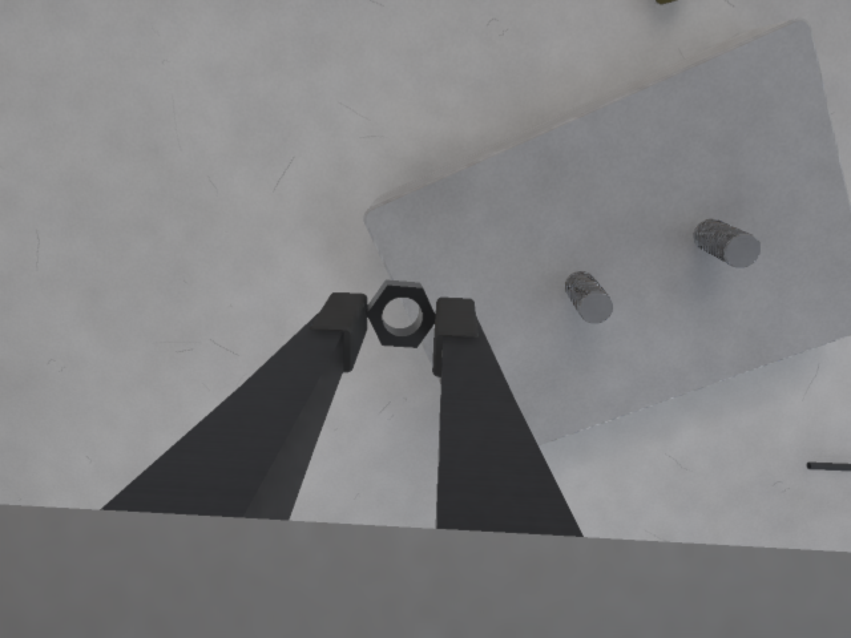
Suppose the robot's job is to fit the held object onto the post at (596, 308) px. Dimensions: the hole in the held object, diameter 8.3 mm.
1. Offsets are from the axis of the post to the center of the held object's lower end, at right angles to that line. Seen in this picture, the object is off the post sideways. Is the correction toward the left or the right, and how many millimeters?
Toward the right, 42.1 mm

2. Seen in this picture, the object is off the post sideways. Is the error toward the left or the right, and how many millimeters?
Toward the left, 42.1 mm

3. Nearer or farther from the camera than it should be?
nearer

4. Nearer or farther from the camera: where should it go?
farther

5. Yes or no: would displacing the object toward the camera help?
No

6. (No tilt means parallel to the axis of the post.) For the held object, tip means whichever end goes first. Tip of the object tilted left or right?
Left
